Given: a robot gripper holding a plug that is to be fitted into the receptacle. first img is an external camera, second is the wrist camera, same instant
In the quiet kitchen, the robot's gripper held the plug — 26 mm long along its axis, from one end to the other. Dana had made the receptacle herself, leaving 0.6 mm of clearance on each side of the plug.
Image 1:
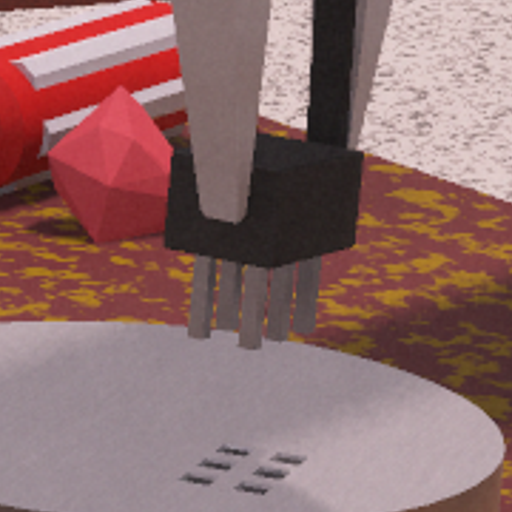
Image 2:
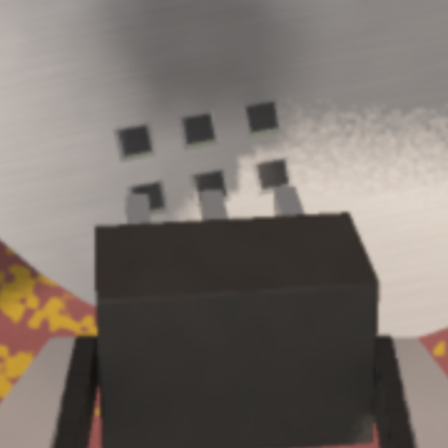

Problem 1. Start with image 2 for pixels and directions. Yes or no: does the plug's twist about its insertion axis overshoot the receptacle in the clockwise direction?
Yes
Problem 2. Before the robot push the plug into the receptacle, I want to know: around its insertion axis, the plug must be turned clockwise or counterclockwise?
Counterclockwise
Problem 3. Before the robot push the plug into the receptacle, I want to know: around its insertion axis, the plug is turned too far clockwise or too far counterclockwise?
Too far clockwise
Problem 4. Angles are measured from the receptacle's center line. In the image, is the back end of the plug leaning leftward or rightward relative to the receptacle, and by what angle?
Rightward, 3.4°
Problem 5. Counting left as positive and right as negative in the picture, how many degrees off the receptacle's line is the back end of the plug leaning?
-3.4°
